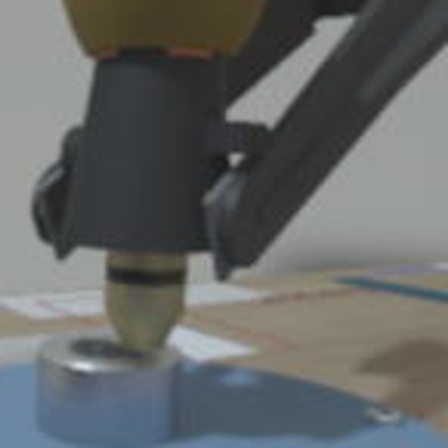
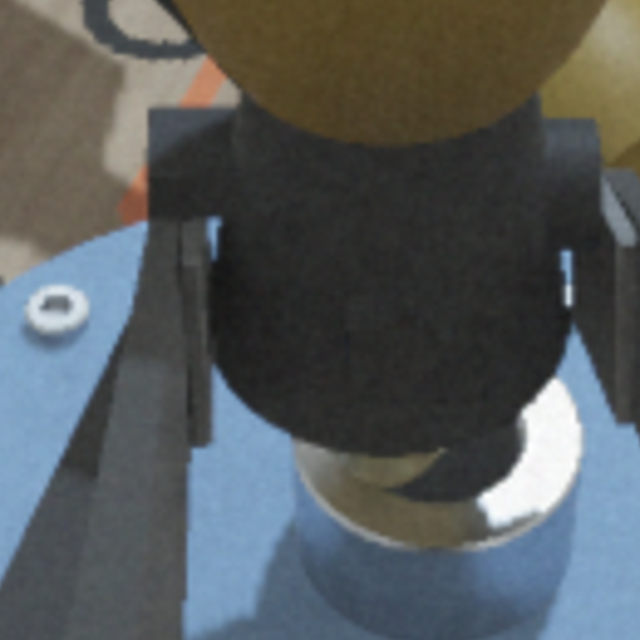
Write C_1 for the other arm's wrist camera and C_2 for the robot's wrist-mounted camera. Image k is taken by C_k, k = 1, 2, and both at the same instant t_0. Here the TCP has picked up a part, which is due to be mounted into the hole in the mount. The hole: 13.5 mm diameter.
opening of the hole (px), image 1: (110, 348)
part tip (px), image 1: (141, 345)
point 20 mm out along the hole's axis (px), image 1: (116, 224)
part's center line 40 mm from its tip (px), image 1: (156, 87)
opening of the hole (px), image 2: (437, 431)
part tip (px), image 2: (386, 453)
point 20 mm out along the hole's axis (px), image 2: (443, 262)
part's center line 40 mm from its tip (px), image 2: (389, 80)
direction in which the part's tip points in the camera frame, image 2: [0.01, 0.70, 0.72]
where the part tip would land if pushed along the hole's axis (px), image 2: (386, 458)
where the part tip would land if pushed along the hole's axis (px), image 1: (141, 350)
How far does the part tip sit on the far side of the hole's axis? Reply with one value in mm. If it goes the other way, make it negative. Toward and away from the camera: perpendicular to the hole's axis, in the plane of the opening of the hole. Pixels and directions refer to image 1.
0
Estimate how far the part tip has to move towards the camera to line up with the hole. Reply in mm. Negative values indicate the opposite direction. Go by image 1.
0
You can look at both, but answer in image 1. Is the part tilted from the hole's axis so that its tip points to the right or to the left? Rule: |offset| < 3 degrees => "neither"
neither
